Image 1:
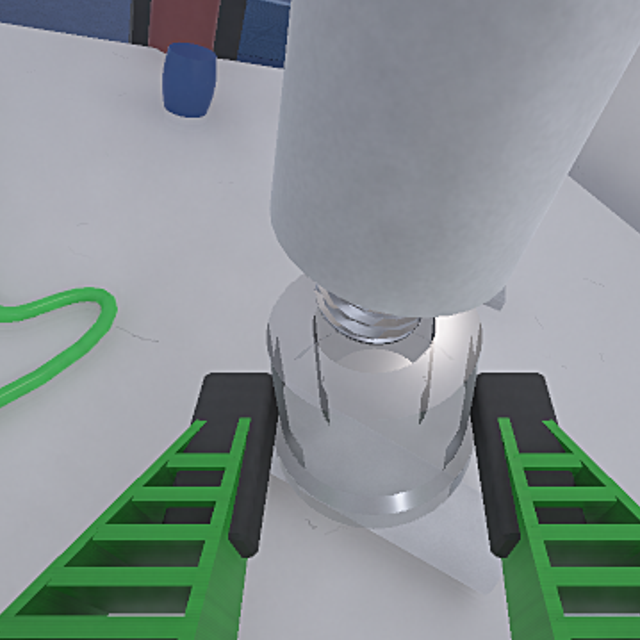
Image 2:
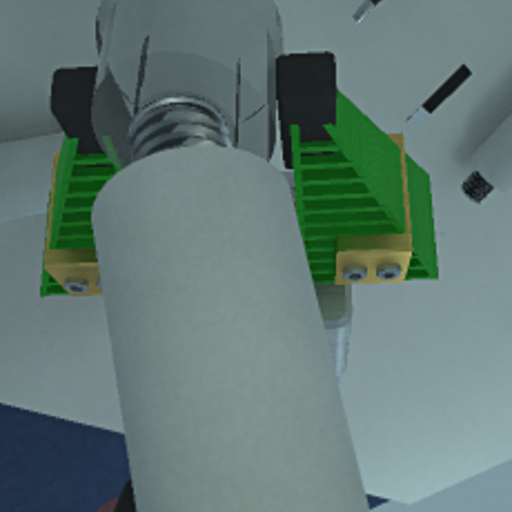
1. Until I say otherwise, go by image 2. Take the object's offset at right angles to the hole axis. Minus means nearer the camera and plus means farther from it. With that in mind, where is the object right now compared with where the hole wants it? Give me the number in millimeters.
-2.1 mm
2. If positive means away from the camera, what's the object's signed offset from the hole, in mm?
-2.1 mm
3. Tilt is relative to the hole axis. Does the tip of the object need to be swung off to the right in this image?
Yes.
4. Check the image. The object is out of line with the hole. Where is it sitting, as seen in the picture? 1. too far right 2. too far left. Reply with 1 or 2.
2
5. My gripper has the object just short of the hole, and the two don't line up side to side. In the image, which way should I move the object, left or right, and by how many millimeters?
Right, 1.3 mm
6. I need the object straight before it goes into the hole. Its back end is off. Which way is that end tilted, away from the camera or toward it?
Away from the camera.
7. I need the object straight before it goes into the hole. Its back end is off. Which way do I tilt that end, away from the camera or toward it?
Toward the camera.
